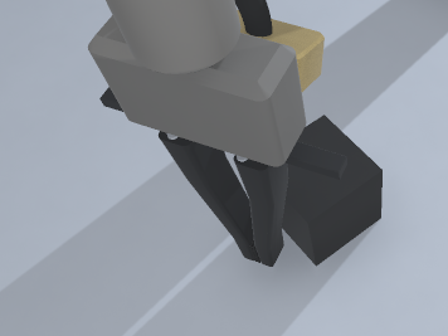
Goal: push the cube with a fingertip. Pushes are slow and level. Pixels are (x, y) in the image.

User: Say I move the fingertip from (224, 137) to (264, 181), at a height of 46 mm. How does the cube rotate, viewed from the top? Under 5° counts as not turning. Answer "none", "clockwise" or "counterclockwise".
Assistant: counterclockwise
